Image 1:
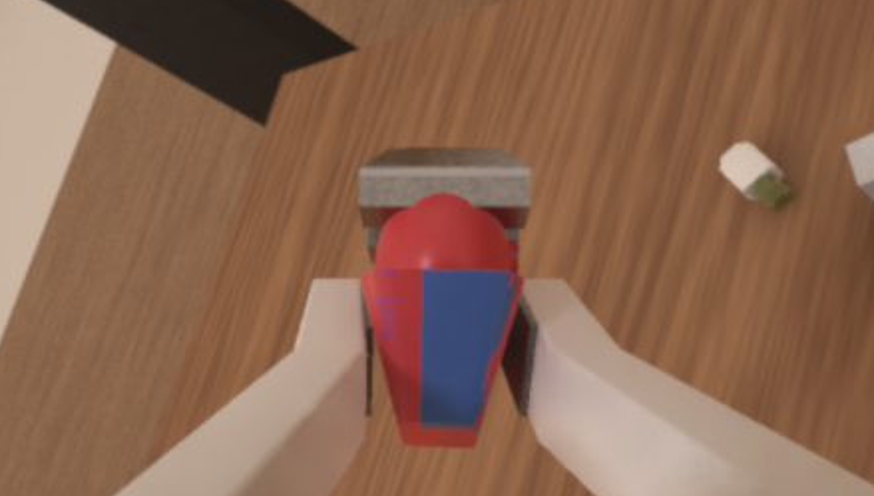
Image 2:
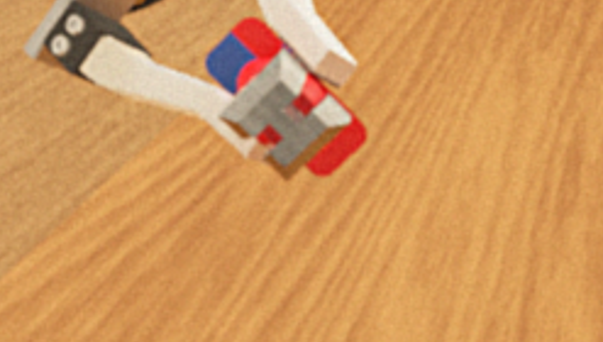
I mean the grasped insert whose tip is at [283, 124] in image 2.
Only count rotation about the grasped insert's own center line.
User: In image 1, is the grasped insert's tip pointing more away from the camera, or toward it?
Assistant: away
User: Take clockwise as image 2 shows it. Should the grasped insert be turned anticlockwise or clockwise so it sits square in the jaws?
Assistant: anticlockwise
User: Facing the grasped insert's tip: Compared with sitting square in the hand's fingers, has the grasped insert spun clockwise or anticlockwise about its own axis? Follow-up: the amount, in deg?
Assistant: clockwise, 7°
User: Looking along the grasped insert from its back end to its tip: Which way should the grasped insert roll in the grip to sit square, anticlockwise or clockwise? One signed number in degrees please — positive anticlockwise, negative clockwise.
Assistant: -7
